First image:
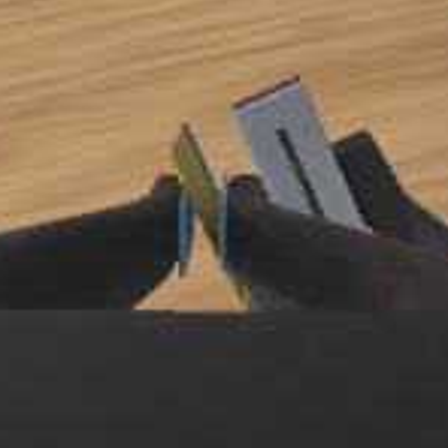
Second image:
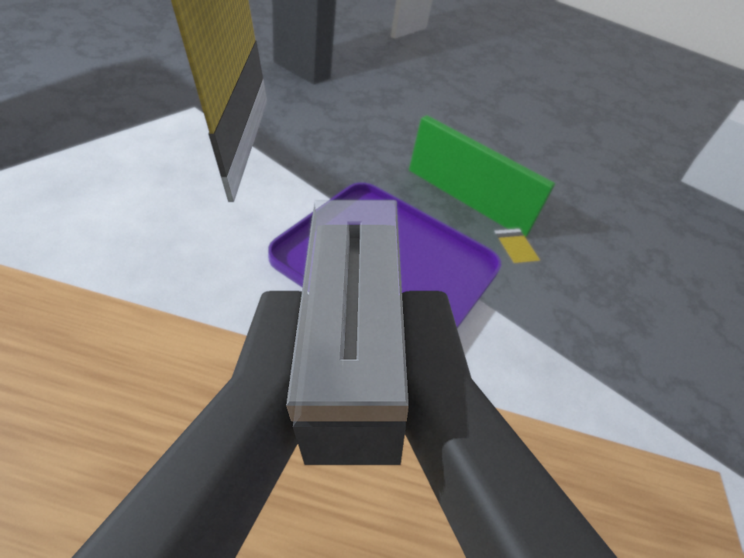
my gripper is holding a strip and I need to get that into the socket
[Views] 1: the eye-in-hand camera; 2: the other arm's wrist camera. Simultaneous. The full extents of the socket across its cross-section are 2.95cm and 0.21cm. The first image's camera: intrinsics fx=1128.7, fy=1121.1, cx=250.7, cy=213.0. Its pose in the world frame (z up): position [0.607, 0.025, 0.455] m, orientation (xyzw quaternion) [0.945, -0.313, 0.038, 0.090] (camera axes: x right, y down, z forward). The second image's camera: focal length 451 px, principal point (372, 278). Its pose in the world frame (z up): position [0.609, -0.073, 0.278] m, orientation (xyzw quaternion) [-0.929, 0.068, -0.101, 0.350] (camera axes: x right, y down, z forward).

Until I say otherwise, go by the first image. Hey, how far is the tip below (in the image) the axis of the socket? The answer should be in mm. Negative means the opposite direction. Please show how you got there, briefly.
Tip at (215, 185), socket at (309, 193)
Gap along the axis ≈ 17.7 mm
Pushed straight in, it lands at (218, 170)
Its miss has a component of 22.6 px toward the top of the picture
Scale that way ≈ 4.66 px/mm
Offset = 22.6 / 4.66 = 4.8 mm
Answer: -4.8
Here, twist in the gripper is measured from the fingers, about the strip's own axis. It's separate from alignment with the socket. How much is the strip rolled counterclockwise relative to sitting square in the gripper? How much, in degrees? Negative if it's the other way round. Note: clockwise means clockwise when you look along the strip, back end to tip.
25
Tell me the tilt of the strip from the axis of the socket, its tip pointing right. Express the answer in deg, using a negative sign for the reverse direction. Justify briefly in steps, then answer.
Tip at (215, 185)
30 mm back along its center line: (210, 217)
If it were straight, that would be at (210, 217)
The difference has a component of 0.4 px right
At about 5.94 px/mm, that's 0.4 / 5.94 = 0.1 mm
Its back end leans asin(0.1 / 30) = 0° that way
Answer: 0
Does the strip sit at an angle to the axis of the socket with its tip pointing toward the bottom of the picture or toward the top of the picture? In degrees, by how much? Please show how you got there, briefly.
Tip at (215, 185)
30 mm back along its center line: (210, 217)
If it were straight, that would be at (210, 217)
The difference has a component of 0.2 px toward the top of the picture
At about 5.78 px/mm, that's 0.2 / 5.78 = 0.0 mm
Its back end leans asin(0.0 / 30) = 0° that way
Answer: 0 degrees
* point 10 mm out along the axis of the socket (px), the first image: (311, 202)
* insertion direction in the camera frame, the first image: [0.00, -0.20, 0.98]
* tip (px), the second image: (250, 144)
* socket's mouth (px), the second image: (352, 281)
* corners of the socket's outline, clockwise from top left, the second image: (348, 222), (360, 222), (356, 358), (341, 358)
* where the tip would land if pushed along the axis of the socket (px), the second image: (269, 231)
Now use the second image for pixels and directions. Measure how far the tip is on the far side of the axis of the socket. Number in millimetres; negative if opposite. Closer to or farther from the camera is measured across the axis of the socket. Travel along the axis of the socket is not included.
15.1
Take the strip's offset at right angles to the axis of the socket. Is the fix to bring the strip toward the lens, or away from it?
Toward the lens, 15.1 mm.
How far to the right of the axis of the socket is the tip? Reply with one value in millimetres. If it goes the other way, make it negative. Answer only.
-12.8
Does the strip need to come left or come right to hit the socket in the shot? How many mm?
Right, 12.8 mm
